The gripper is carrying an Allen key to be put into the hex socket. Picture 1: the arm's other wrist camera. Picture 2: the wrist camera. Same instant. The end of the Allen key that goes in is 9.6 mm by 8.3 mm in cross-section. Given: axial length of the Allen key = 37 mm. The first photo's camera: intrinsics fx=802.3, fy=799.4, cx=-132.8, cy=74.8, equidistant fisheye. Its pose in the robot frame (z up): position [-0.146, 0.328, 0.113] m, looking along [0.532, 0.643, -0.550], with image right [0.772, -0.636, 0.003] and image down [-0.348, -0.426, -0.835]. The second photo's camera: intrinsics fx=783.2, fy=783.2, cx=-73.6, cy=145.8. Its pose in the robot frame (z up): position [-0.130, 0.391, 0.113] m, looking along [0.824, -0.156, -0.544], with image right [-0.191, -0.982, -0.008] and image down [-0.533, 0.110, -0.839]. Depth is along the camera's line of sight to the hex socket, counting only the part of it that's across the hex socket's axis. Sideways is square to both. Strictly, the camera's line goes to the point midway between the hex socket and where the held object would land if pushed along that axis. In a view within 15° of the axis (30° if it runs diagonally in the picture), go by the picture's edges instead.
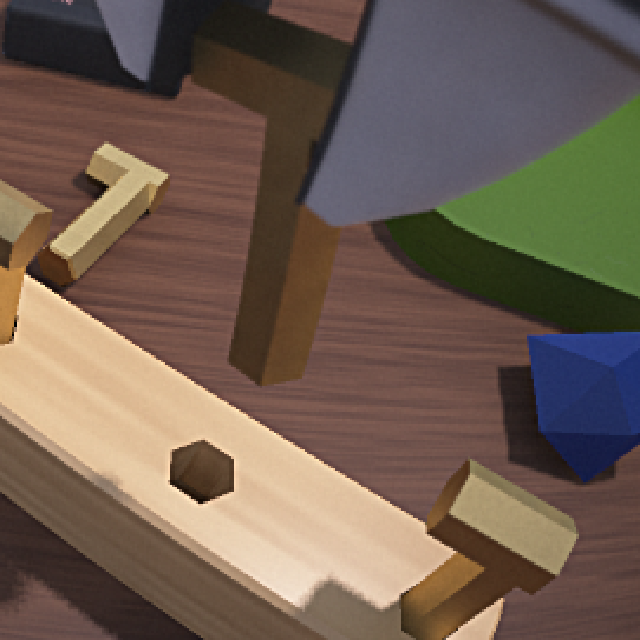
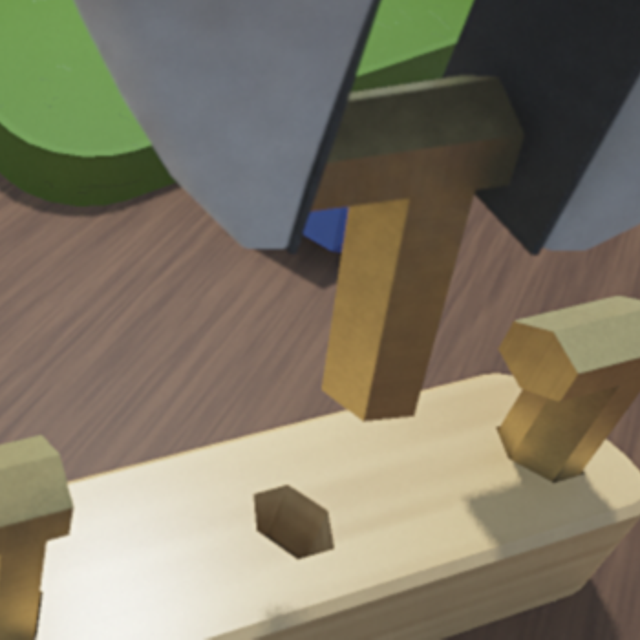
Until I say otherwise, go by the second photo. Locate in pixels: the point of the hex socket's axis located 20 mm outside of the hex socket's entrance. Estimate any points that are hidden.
(337, 415)

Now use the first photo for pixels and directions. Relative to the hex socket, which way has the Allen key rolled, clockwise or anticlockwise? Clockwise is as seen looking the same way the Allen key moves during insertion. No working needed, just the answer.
clockwise

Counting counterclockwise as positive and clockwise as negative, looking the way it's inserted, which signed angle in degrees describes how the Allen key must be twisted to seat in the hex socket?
16°

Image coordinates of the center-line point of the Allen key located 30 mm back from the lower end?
(316, 110)

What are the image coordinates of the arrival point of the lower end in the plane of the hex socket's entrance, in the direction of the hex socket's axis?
(193, 481)

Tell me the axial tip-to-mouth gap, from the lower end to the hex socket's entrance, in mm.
27 mm

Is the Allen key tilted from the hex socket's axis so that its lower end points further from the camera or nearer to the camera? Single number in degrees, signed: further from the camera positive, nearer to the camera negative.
-1

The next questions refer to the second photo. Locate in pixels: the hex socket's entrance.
(292, 520)

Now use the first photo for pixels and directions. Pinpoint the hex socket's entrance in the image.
(202, 471)

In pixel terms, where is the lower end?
(268, 358)

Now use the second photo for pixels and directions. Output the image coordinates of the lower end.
(369, 387)

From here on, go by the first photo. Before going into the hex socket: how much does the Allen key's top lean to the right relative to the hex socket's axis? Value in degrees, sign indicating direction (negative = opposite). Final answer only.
-11

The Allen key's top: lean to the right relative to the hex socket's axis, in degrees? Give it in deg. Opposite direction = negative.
-11

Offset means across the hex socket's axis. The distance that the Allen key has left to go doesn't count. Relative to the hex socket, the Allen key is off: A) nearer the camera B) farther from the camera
A

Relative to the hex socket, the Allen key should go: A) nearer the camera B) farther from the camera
B

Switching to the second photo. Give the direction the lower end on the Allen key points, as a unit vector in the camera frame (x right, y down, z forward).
[0.20, 0.79, 0.58]

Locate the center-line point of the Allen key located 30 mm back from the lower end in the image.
(416, 160)

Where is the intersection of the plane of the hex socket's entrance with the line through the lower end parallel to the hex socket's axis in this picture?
(302, 536)

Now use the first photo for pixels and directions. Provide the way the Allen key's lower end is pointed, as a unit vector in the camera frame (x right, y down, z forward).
[0.13, 0.90, 0.42]
